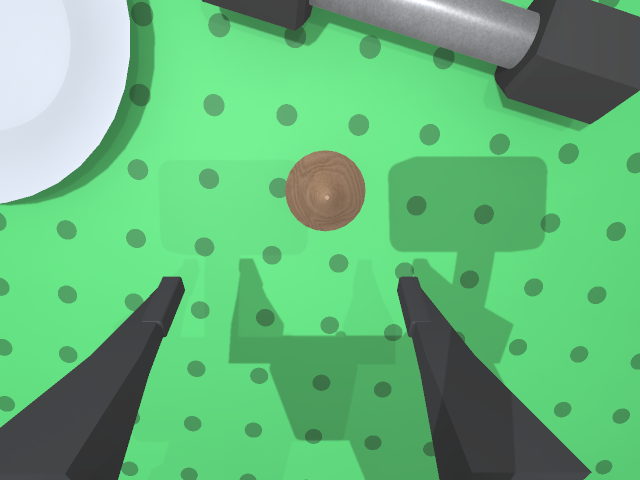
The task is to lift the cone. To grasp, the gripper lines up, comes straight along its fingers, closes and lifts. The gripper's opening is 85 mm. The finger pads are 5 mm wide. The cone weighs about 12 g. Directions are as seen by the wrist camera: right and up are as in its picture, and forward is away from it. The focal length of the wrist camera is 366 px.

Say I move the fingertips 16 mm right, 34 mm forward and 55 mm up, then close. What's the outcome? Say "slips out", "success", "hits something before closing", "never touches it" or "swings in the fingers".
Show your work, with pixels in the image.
Open fingertips: (242, 163) and (416, 164)
Their height above the table: 24 mm
Way in: clear.
Between the pads: nothing. They close 4 mm to the side of it.
Answer: never touches it

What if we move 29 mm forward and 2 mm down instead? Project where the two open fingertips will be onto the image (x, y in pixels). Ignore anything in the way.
(206, 280) and (384, 280)

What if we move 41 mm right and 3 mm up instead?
(287, 276) and (501, 277)

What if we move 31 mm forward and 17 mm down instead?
(207, 310) and (384, 310)
